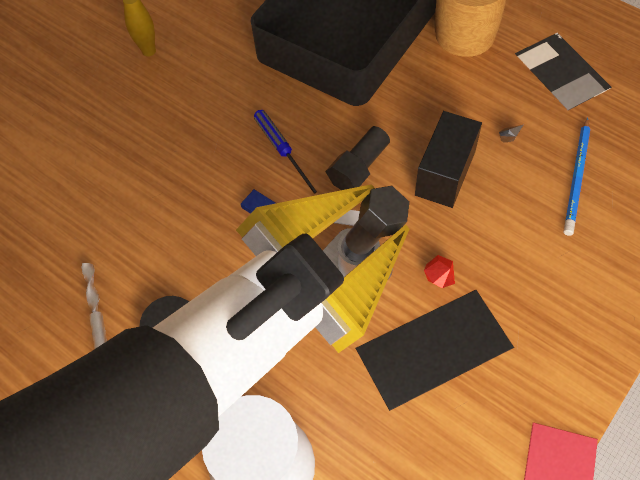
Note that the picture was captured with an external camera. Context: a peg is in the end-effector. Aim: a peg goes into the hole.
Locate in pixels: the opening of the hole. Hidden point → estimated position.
(358, 246)

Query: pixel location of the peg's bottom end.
(358, 241)

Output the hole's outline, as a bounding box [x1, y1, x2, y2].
[343, 232, 374, 260]

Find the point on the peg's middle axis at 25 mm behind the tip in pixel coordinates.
(370, 227)

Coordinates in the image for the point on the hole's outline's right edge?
(374, 246)

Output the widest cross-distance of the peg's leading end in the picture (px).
28

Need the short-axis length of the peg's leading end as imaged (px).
23

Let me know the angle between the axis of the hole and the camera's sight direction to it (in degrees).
28

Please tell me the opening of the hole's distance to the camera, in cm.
61.4 cm

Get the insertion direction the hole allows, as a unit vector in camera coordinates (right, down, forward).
[0.04, 0.48, 0.88]

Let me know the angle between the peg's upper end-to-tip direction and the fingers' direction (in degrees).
75

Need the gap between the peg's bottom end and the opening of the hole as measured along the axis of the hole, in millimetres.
8.2

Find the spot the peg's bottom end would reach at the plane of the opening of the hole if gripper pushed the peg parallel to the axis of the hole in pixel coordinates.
(358, 246)

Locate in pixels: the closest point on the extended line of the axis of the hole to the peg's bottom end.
(358, 241)

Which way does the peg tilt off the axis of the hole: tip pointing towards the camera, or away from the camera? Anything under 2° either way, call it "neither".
neither

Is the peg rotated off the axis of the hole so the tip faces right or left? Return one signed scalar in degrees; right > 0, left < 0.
-21

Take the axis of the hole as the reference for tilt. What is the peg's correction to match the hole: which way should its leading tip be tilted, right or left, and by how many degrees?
Right, 21 degrees

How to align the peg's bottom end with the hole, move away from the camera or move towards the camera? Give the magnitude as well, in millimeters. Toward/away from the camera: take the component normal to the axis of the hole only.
0.1 mm towards
